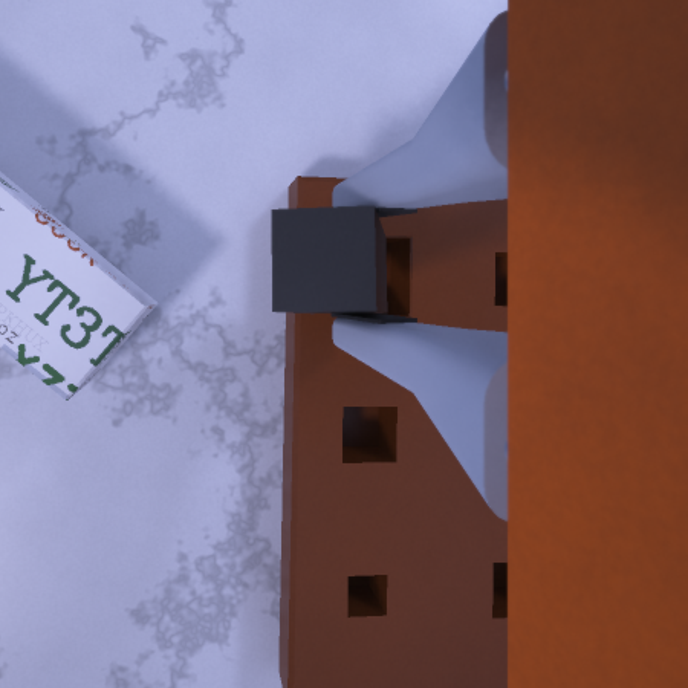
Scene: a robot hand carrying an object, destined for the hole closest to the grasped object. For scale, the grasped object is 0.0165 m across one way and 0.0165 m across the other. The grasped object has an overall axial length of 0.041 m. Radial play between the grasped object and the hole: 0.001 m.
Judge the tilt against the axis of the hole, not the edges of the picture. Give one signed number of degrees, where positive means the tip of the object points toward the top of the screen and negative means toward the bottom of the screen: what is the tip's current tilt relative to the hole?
-2
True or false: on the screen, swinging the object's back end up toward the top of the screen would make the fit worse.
True
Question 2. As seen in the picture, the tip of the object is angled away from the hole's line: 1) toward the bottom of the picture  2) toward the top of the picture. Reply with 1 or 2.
1
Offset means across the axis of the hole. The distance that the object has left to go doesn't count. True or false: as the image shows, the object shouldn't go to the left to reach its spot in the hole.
True
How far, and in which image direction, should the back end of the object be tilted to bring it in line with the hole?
18° to the right
